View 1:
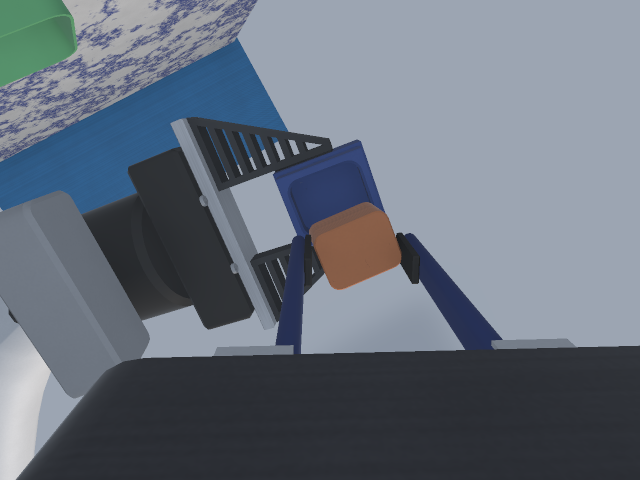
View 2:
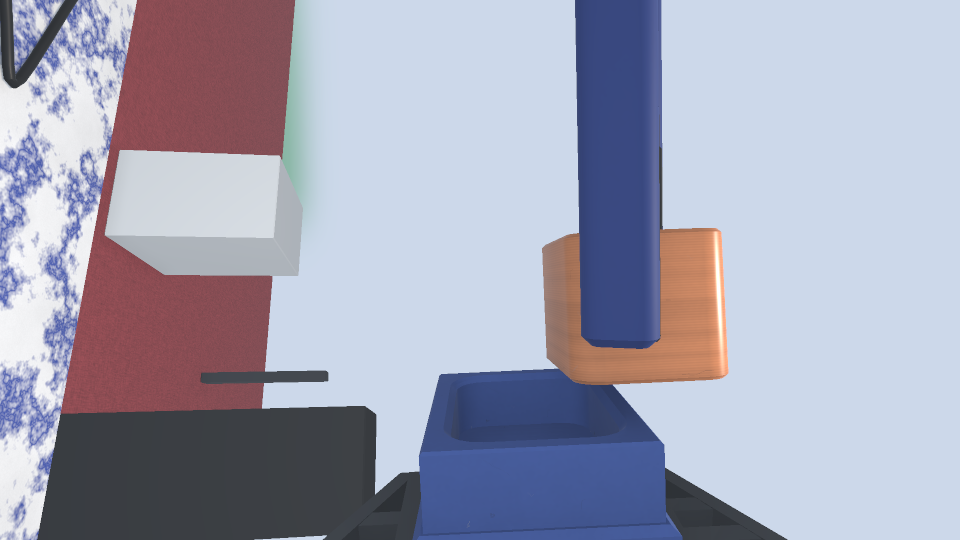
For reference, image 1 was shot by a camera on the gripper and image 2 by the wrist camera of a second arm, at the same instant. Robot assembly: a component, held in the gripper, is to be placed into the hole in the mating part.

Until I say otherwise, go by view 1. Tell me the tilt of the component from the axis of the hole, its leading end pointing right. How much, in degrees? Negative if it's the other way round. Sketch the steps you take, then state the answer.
Leading end at (348, 237)
20 mm back along its center line: (358, 250)
If it were straight, that would be at (353, 252)
The difference has a component of 5.4 px right
At about 2.73 px/mm, that's 5.4 / 2.73 = 2.0 mm
Its rear end leans asin(2.0 / 20) = 6° that way, so its leading end points left
Answer: -6
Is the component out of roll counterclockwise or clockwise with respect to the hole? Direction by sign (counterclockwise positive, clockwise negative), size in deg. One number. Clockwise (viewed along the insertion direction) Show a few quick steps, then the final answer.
Across its leading end, its midline runs from (317, 251) to (379, 224)
Matched to the hole, that would run from (317, 250) to (380, 225)
So it's rolled about 2° counterclockwise
Answer: 2
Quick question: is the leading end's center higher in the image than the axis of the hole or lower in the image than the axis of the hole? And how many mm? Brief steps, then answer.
Leading end at (348, 237), hole at (331, 200)
Gap along the axis ≈ 4.4 mm
Pushed straight in, it lands at (347, 235)
Its miss has a component of 35.0 px toward the bottom of the picture
Scale that way ≈ 2.35 px/mm
Offset = 35.0 / 2.35 = 14.9 mm
Answer: Lower, 14.9 mm
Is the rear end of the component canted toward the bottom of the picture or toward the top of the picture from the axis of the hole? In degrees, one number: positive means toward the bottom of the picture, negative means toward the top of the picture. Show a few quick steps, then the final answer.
Leading end at (348, 237)
20 mm back along its center line: (358, 250)
If it were straight, that would be at (353, 252)
The difference has a component of 1.5 px toward the top of the picture
At about 2.61 px/mm, that's 1.5 / 2.61 = 0.6 mm
Its rear end leans asin(0.6 / 20) = 2° that way, so its leading end points toward the bottom of the picture
Answer: -2
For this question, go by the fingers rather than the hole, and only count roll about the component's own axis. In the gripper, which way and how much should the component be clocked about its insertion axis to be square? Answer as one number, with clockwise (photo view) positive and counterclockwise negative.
21°
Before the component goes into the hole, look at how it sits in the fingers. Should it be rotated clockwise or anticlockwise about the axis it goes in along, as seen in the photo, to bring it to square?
It should be rotated clockwise.
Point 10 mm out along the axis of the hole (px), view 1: (332, 204)
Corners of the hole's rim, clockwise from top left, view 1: (286, 185), (356, 159), (375, 214), (307, 238)
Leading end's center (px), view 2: (626, 366)
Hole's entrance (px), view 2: (527, 400)
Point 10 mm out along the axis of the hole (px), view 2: (525, 339)
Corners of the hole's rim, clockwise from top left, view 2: (457, 377), (583, 372), (627, 432), (448, 440)
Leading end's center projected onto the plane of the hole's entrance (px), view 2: (626, 392)
